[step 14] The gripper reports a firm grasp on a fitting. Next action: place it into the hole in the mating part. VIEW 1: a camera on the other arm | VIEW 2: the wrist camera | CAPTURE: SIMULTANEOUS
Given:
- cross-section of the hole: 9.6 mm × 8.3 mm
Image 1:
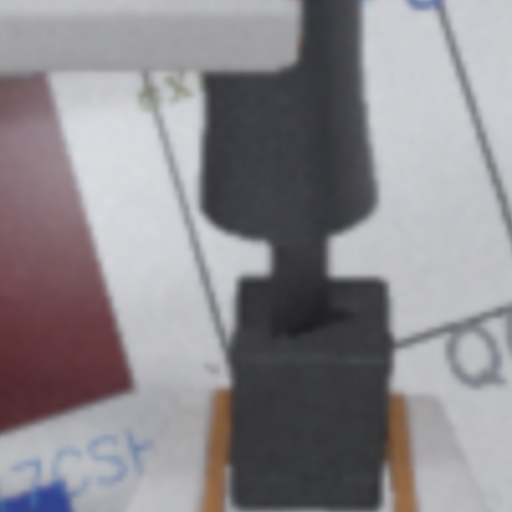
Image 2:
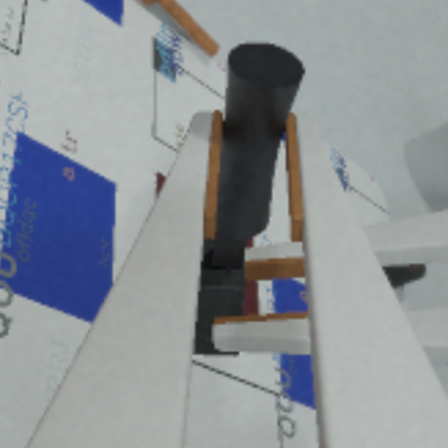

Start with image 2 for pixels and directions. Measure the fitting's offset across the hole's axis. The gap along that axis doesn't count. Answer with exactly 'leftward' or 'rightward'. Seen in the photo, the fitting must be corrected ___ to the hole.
leftward
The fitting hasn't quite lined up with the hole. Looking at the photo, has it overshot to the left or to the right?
It has overshot to the right.
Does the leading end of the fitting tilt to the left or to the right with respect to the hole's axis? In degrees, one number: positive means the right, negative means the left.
-5
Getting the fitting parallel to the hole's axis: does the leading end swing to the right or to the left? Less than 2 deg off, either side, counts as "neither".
right
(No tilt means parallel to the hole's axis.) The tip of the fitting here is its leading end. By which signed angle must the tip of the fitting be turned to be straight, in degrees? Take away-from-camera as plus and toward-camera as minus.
-3°
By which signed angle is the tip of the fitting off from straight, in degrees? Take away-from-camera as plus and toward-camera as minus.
+3°
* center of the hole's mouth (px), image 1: [312, 314]
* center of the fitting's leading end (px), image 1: [292, 316]
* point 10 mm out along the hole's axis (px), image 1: [314, 243]
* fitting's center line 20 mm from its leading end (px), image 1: [287, 173]
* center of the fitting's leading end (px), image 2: [225, 262]
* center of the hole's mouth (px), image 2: [211, 261]
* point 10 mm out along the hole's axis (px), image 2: [213, 231]
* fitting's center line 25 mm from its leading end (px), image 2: [241, 185]
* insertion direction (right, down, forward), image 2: [-0.05, 0.86, 0.50]
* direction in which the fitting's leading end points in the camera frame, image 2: [-0.14, 0.83, 0.54]
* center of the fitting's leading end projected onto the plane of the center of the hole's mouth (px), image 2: [225, 268]
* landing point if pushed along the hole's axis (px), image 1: [292, 331]
